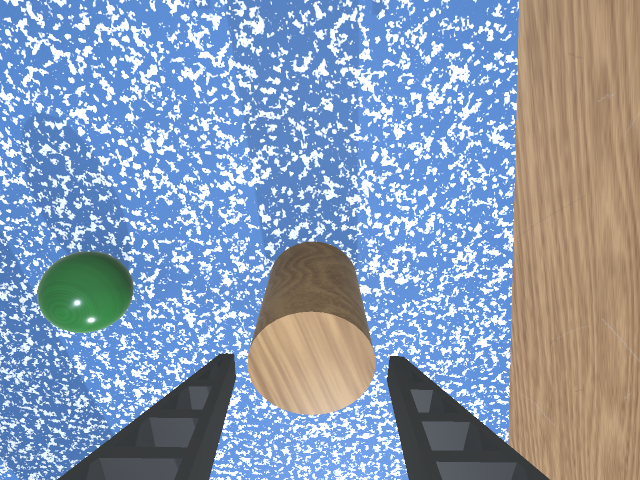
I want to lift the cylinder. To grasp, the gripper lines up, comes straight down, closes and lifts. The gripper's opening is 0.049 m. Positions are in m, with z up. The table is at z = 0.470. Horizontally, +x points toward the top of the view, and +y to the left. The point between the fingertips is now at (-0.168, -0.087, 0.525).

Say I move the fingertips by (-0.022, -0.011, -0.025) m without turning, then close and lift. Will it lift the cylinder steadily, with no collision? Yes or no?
No

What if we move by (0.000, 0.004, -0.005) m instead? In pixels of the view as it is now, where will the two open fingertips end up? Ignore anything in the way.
(224, 355) and (372, 358)

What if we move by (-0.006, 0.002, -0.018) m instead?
(242, 344) and (373, 346)

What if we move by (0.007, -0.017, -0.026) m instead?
(293, 302) and (422, 304)

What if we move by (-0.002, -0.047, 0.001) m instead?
(381, 371) and (534, 374)

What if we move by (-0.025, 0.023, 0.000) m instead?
(173, 425) and (316, 427)
